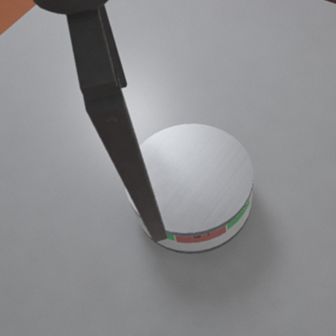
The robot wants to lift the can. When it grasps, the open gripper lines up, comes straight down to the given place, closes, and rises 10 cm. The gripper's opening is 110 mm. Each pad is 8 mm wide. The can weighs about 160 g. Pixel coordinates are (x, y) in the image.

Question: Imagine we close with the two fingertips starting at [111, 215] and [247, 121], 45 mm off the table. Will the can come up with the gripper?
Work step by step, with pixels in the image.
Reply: Way in: clear.
Between the pads: nothing. They close 10 mm short of it.
Answer: No.
